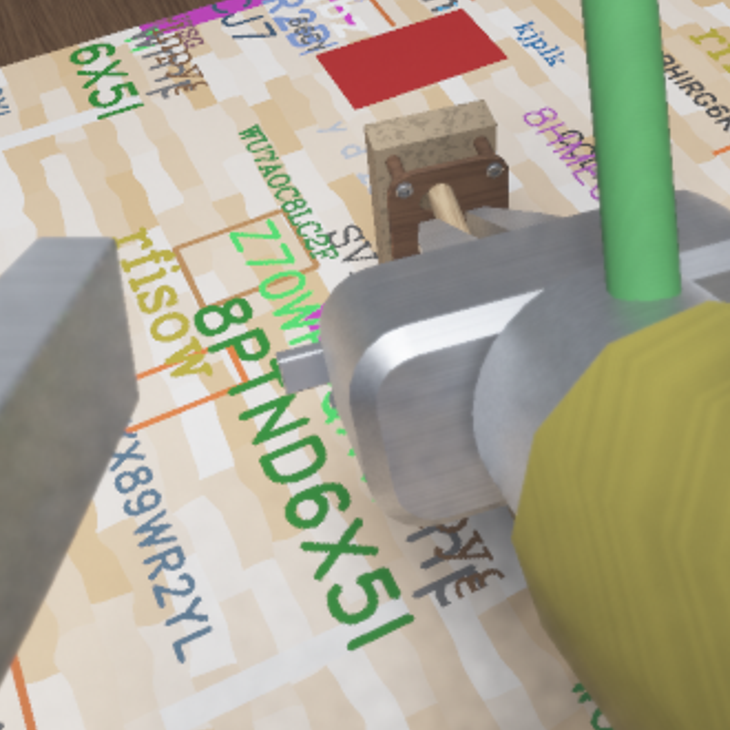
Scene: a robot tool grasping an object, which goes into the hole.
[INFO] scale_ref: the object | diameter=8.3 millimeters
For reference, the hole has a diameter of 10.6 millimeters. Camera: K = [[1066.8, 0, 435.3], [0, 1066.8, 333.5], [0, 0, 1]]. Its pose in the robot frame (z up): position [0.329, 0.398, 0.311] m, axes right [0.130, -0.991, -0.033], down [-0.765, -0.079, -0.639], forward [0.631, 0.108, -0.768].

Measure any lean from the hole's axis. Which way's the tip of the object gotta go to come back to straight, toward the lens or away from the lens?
Toward

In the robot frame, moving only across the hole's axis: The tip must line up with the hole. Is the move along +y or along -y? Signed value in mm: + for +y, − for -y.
1

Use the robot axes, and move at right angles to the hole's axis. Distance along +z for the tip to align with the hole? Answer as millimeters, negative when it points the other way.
-5

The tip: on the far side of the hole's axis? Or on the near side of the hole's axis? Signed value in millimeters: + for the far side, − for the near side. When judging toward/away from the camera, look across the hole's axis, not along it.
-5

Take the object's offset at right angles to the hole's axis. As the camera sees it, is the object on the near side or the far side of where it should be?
the near side

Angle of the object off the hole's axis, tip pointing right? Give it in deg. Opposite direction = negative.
1

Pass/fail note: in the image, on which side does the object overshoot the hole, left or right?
Right

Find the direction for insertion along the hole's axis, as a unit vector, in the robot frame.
[0.91, 0.41, 0.00]

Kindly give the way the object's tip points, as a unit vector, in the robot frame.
[0.93, 0.37, -0.09]

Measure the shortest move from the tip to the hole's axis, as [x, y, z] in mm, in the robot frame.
[-0.4, 0.9, -5.3]

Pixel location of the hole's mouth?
[435, 201]

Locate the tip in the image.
[439, 192]

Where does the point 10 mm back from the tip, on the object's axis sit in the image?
[447, 211]

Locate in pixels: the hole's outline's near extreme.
[430, 190]

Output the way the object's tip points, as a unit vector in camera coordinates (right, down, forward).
[-0.24, -0.68, 0.70]

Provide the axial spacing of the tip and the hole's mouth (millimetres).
2

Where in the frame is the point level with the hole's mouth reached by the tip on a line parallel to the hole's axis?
[437, 188]
